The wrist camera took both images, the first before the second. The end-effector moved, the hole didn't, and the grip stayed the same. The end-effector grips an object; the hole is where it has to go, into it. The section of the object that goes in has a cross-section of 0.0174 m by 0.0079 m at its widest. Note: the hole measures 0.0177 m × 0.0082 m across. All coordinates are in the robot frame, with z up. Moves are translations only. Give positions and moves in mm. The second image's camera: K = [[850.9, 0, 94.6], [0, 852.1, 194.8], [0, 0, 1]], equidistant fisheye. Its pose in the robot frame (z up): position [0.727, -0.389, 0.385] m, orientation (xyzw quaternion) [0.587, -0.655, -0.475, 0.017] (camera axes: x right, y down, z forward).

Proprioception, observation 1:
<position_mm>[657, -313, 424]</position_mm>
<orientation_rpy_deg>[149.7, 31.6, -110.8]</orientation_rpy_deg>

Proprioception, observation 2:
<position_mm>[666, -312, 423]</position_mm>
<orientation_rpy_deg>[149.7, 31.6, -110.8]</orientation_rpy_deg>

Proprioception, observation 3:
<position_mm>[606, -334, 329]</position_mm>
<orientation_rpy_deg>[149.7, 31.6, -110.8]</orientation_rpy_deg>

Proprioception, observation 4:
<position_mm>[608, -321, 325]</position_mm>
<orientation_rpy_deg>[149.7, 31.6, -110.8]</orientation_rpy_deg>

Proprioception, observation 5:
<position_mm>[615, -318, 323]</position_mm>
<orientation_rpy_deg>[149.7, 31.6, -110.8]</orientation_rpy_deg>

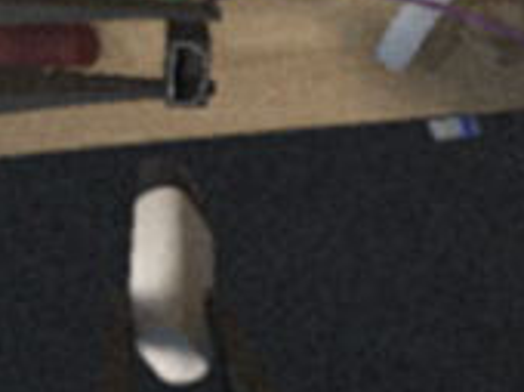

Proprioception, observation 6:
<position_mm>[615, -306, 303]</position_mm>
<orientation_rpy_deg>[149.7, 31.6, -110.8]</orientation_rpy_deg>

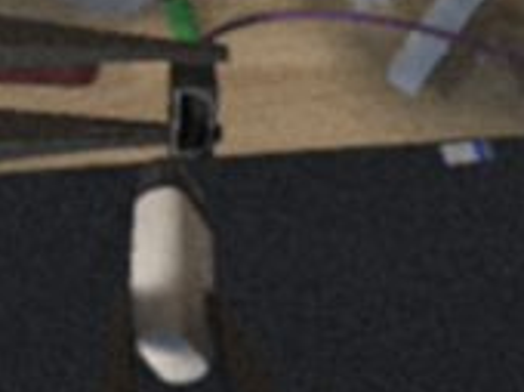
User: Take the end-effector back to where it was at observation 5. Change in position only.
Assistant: [0, -12, 20]
